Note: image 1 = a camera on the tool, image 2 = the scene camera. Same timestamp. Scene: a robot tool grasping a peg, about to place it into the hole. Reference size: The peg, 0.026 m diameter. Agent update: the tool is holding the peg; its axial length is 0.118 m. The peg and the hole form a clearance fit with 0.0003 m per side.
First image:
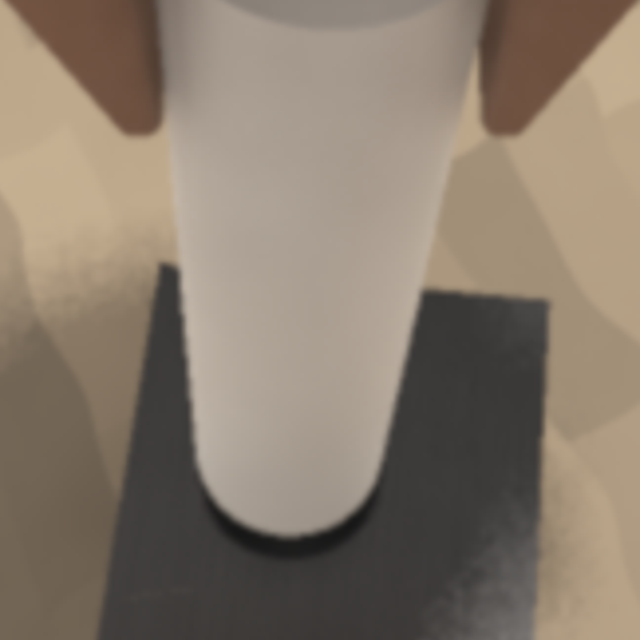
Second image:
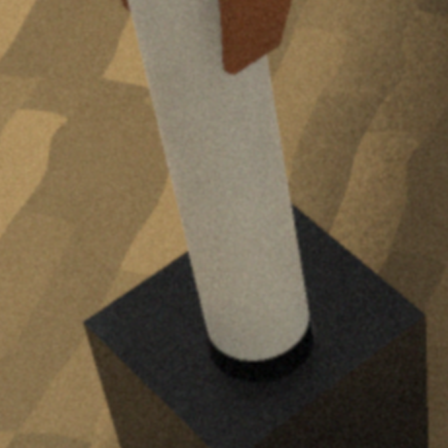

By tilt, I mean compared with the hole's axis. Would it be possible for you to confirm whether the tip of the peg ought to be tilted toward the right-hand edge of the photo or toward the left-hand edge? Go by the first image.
It ought to be tilted toward the right-hand edge.
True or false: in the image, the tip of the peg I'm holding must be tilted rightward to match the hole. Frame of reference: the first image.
True
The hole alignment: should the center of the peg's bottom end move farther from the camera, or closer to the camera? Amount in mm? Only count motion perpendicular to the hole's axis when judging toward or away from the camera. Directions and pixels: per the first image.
0 mm
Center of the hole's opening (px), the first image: (290, 465)
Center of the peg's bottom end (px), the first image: (289, 444)
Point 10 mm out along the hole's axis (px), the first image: (289, 441)
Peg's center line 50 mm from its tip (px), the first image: (300, 291)
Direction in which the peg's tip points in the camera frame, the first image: [-0.04, 0.42, 0.91]
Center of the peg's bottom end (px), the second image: (257, 319)
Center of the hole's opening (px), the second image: (261, 338)
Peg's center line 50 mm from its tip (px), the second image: (230, 183)
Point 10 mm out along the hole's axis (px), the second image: (257, 314)
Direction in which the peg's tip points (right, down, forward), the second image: [0.06, 0.67, 0.74]
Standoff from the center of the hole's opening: 8 mm
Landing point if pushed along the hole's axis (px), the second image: (260, 338)
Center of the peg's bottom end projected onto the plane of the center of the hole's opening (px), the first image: (290, 463)
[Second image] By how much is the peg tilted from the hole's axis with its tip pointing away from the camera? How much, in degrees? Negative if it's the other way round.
-2
